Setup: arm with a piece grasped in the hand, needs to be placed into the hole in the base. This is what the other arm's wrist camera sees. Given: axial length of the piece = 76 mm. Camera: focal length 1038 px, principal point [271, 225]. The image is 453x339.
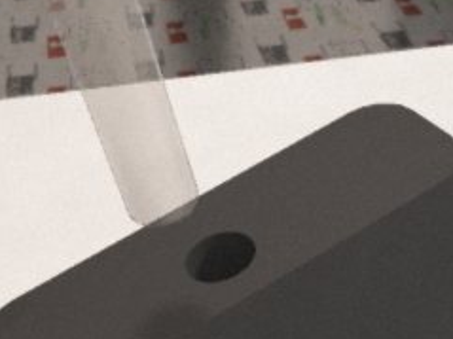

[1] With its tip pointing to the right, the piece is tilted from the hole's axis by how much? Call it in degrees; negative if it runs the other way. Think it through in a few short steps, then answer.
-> Tip at [164, 205]
30 mm back along its center line: [110, 52]
If it were straight, that would be at [102, 54]
The difference has a component of 8.5 px to the right
At about 6.75 px/mm, that's 8.5 / 6.75 = 1.3 mm
Its rear end leans asin(1.3 / 30) = 2° that way, so its tip points to the left
=> -2
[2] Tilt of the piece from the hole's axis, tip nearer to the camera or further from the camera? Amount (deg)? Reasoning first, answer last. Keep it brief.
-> Tip at [164, 205]
30 mm back along its center line: [110, 52]
If it were straight, that would be at [102, 54]
The difference has a component of 1.4 px nearer to the camera
At about 3.15 px/mm, that's 1.4 / 3.15 = 0.4 mm
Its rear end leans asin(0.4 / 30) = 1° that way, so its tip points further from the camera
=> 1° further
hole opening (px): [220, 256]
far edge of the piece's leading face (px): [157, 186]
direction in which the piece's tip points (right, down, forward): [0.20, 0.74, 0.64]
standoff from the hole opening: 15.4 mm
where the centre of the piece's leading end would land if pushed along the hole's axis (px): [191, 270]
